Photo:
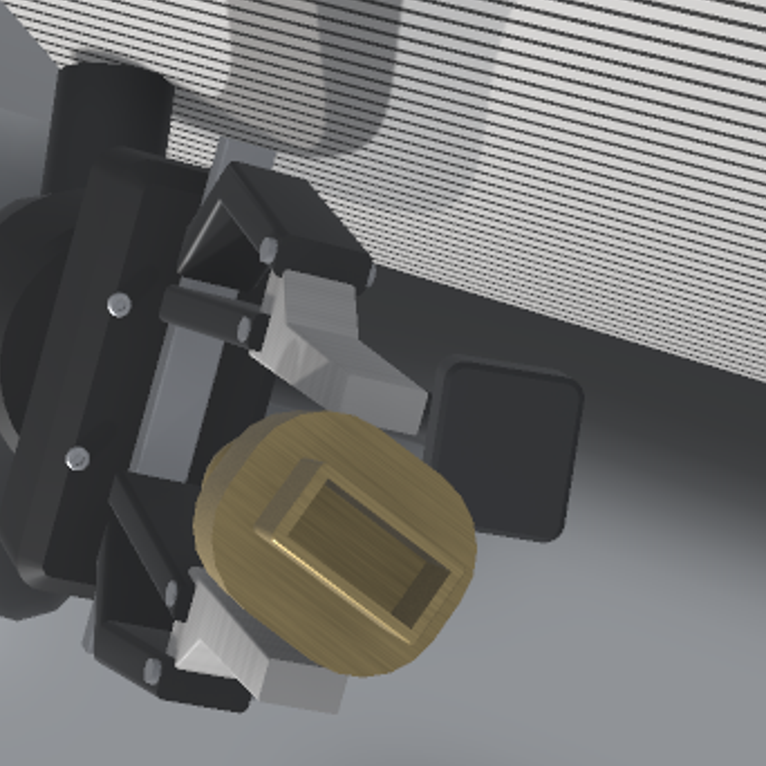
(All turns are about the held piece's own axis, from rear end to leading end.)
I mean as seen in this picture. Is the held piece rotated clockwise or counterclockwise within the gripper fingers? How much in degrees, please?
Clockwise, 23 degrees

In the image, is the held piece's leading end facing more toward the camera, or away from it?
Toward

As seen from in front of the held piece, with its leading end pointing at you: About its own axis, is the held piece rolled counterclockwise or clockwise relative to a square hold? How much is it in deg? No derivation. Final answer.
Clockwise, 23 degrees

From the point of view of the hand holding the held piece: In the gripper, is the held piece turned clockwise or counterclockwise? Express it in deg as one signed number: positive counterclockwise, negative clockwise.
23
